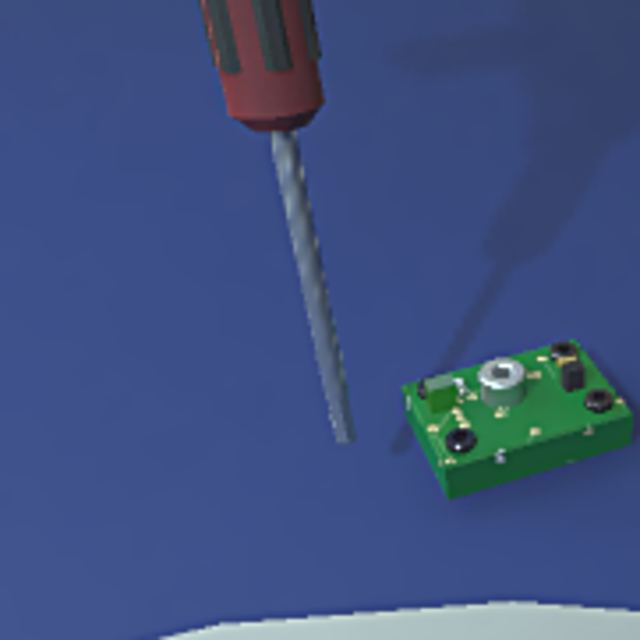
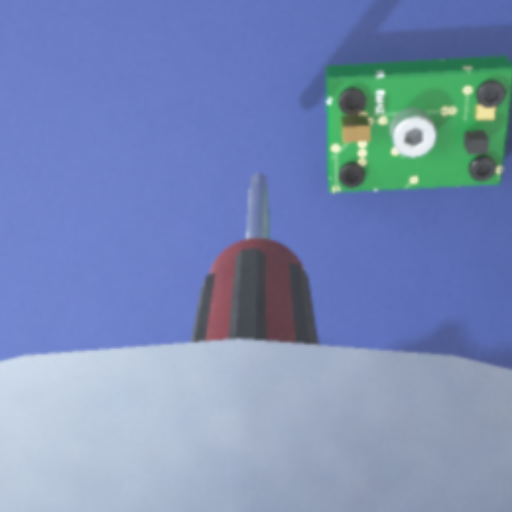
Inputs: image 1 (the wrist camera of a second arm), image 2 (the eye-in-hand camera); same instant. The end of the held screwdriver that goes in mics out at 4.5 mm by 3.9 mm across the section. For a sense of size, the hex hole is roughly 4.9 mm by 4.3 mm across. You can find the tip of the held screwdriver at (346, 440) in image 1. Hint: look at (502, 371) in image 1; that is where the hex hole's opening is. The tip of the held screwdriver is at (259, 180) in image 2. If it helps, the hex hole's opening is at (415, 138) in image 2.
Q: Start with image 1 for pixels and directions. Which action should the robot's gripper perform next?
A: Tilt the held screwdriver's rear end 11.7° toward the camera, pivoting on its leading end. Turn it 3.5° counterclockwise, as seen from its rear end. Shift the held screwdriver 34 mm right and 17 mm away from the camera. Then guide it straight in.
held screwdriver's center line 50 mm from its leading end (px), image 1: (294, 191)
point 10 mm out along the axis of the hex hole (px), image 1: (500, 333)
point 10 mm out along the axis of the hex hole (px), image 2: (422, 156)
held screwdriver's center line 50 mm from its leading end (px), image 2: (258, 253)
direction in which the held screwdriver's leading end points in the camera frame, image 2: [0.00, -0.37, 0.93]
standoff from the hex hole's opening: 1 mm
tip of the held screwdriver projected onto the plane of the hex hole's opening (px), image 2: (259, 179)
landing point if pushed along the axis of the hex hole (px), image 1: (347, 442)
